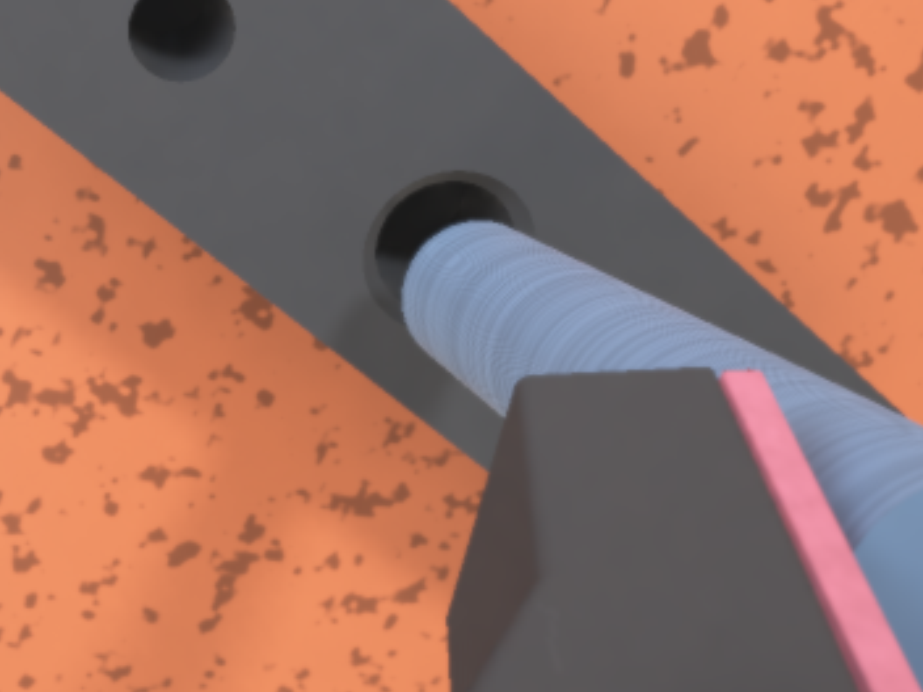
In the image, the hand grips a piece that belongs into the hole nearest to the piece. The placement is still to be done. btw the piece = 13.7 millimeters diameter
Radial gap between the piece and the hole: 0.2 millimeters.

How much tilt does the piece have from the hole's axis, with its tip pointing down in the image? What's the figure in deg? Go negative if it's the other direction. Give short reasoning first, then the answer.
Tip at [475, 295]
50 mm back along its center line: [767, 484]
If it were straight, that would be at [716, 638]
The difference has a component of 145.1 px up in the image
At about 14.7 px/mm, that's 145.1 / 14.7 = 9.9 mm
Its back end leans asin(9.9 / 50) = 11° that way, so its tip points down in the image
=> 11
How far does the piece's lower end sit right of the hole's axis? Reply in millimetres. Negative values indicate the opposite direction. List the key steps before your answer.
Tip at [475, 295], hole at [449, 253]
Gap along the axis ≈ 11.7 mm
Pushed straight in, it lands at [441, 246]
Its miss has a component of 8.7 px left
Scale that way ≈ 9.96 px/mm
Offset = 8.7 / 9.96 = 0.9 mm
=> -0.9
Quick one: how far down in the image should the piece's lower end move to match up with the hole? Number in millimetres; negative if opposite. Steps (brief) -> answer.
Tip at [475, 295], hole at [449, 253]
Gap along the axis ≈ 11.7 mm
Pushed straight in, it lands at [441, 246]
Its miss has a component of 7.1 px up in the image
Scale that way ≈ 9.39 px/mm
Offset = 7.1 / 9.39 = 0.8 mm
=> 0.8
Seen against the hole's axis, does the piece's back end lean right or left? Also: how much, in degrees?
right, 2°
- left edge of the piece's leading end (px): [402, 298]
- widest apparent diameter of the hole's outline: 145 px
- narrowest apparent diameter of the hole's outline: 127 px
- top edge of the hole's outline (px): [455, 186]
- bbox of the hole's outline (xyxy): [379, 186, 519, 318]
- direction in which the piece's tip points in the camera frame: [-0.11, -0.18, 0.98]
